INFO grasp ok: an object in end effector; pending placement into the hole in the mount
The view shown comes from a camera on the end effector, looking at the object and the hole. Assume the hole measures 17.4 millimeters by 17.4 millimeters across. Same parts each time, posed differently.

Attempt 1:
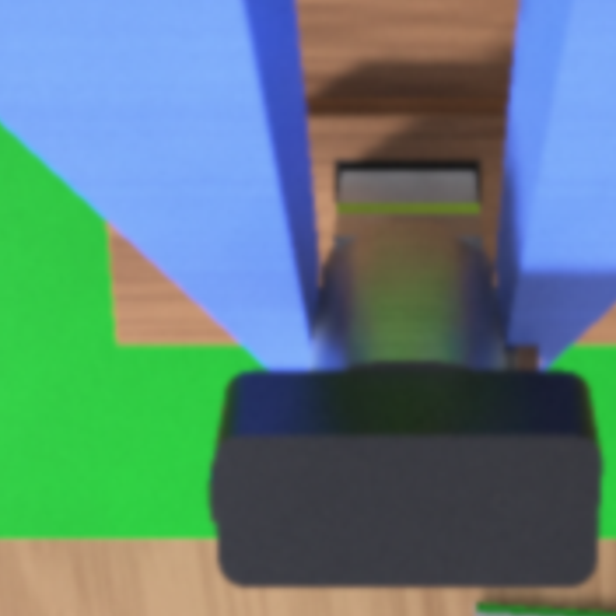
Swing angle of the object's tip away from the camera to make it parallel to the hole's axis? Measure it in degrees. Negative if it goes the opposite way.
0

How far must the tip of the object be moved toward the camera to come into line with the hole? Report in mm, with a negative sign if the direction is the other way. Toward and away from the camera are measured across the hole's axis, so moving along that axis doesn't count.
0.0

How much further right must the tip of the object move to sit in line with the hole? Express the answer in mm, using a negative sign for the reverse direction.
0.0

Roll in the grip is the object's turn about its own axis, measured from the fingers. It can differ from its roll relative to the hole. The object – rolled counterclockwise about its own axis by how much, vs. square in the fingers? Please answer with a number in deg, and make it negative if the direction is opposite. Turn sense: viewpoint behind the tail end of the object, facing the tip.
0
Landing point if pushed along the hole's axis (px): (407, 227)
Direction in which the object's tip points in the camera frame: [0.00, -0.40, 0.92]

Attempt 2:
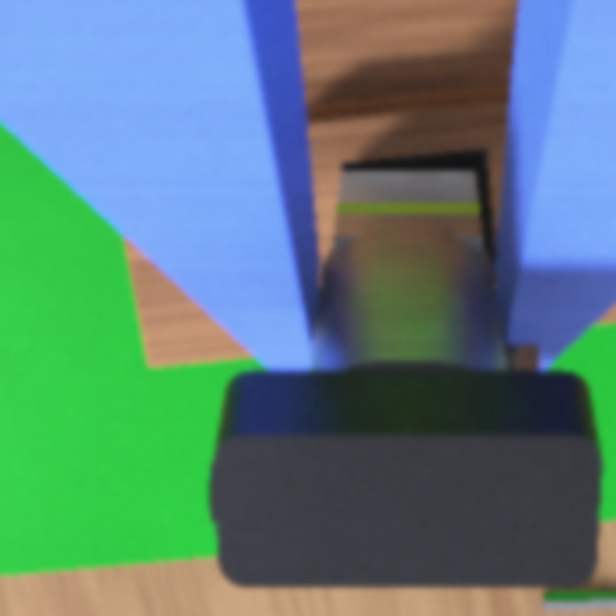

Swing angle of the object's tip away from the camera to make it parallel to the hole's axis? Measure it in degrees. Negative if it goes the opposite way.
0

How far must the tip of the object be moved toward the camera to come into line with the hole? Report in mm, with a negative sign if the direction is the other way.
0.6

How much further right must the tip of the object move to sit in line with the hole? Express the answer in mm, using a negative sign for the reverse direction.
1.8

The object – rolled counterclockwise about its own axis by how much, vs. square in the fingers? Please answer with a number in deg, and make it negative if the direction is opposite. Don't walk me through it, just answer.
0
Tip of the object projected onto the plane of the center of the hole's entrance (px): (407, 227)
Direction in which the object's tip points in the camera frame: [0.00, -0.40, 0.92]

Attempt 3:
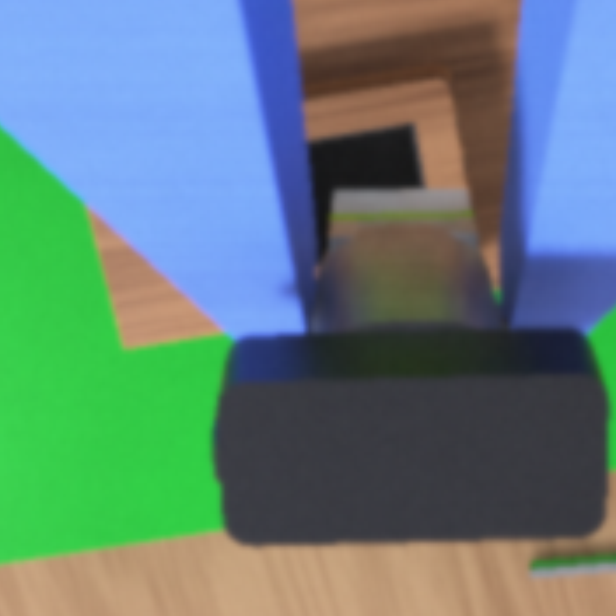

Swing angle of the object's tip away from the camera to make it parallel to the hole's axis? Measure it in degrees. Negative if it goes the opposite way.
-5

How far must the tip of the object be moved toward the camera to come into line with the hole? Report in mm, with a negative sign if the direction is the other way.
1.1

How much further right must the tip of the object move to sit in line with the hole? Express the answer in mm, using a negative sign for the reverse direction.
-5.8

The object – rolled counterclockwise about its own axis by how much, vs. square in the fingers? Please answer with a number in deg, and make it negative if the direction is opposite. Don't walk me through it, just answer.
1
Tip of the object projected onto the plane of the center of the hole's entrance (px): (401, 205)
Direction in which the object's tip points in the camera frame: [-0.02, -0.29, 0.96]

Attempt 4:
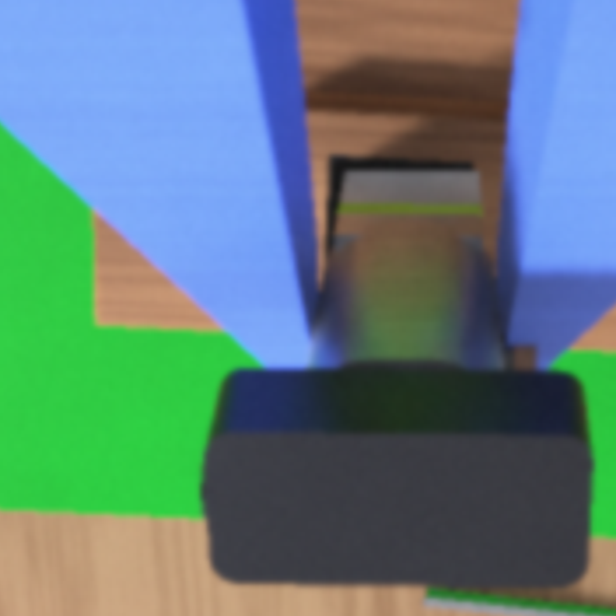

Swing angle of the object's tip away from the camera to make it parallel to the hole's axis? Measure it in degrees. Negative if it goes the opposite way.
-2

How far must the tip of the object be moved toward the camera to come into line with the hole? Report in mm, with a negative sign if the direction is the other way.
0.3

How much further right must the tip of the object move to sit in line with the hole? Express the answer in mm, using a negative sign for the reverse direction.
-2.0

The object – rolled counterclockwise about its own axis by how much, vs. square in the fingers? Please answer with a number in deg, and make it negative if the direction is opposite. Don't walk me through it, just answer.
0
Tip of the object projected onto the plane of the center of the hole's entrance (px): (412, 227)
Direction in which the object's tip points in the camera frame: [0.02, -0.39, 0.92]

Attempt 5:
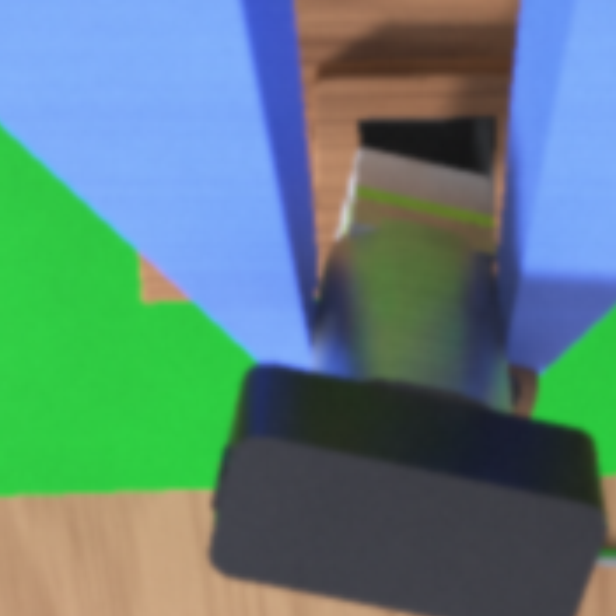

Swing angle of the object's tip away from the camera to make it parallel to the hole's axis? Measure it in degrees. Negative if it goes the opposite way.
2

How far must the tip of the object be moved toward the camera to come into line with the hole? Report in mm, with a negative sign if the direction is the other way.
-0.7

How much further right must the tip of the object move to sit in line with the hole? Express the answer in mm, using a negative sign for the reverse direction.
3.4

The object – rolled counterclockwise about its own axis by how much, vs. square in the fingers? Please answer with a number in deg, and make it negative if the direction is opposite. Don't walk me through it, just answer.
-14
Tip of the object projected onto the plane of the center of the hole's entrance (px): (401, 182)
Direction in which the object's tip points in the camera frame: [0.00, -0.46, 0.89]

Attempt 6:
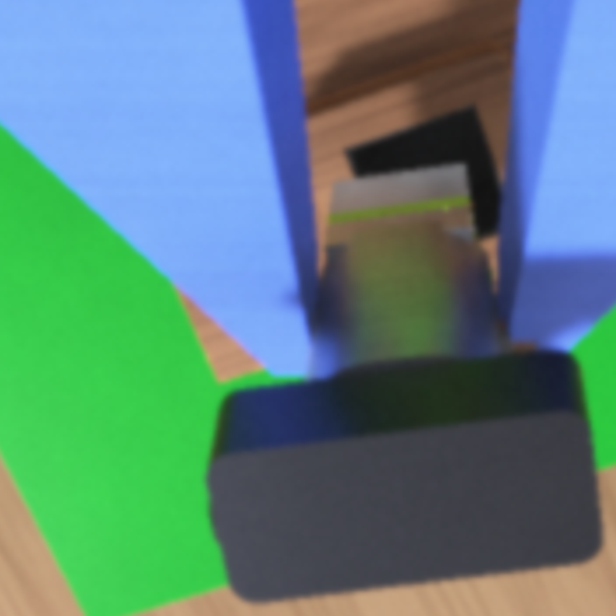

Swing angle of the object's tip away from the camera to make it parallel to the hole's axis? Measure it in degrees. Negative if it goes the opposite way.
0

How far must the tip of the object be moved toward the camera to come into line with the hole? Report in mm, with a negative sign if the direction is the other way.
2.2

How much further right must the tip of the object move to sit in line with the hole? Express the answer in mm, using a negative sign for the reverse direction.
3.2

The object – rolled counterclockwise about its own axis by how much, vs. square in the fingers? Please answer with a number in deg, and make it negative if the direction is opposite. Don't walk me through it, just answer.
8
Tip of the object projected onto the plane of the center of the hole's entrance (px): (408, 204)
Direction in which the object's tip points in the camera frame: [0.00, -0.39, 0.92]

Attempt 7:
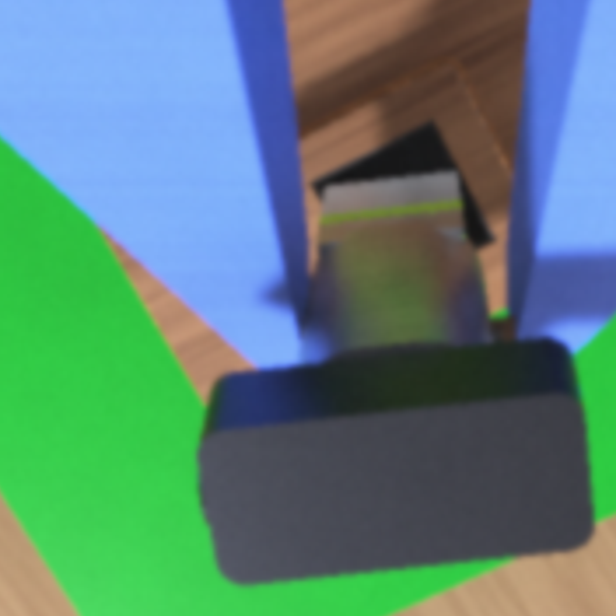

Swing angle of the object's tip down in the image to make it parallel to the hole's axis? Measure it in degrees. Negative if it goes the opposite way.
3

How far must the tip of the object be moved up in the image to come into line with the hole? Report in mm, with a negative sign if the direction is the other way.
1.7

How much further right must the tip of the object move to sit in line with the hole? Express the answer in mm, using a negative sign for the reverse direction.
0.2

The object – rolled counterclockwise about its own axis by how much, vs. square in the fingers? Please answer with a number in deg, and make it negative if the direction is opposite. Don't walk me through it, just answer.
7
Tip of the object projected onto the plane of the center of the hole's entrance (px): (401, 224)
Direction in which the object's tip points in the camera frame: [0.00, -0.35, 0.94]

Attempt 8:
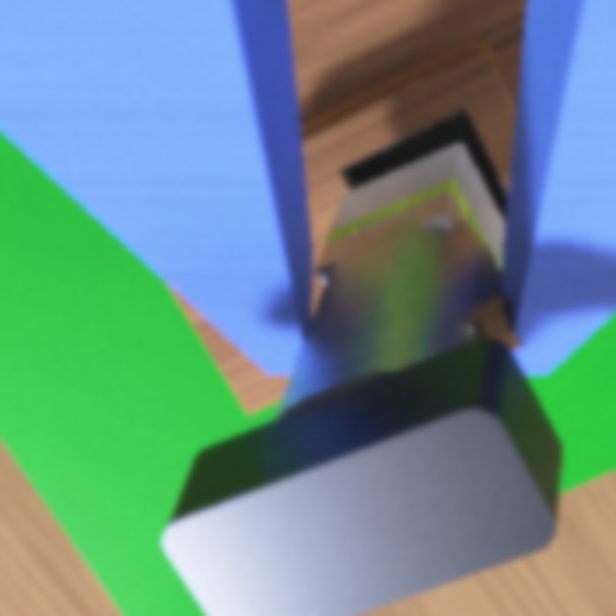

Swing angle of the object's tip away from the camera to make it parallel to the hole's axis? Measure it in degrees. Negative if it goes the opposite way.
3

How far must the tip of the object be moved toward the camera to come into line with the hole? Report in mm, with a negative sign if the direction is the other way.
0.2

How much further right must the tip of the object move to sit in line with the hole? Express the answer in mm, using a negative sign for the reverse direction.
0.0

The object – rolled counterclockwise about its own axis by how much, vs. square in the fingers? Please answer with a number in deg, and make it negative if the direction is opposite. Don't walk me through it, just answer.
27
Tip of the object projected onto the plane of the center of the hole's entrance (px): (432, 199)
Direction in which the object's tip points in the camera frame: [0.11, -0.45, 0.89]
